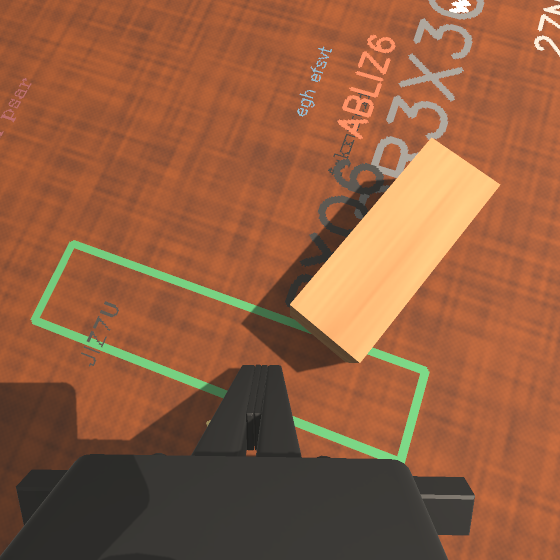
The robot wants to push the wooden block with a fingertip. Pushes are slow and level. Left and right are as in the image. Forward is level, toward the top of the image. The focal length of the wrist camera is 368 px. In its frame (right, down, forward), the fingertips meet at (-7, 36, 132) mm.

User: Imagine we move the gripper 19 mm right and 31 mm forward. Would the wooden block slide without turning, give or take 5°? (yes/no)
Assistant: no

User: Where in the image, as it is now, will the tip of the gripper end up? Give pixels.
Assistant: (314, 293)

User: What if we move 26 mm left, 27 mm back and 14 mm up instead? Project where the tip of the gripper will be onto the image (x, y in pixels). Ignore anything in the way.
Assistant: (173, 471)
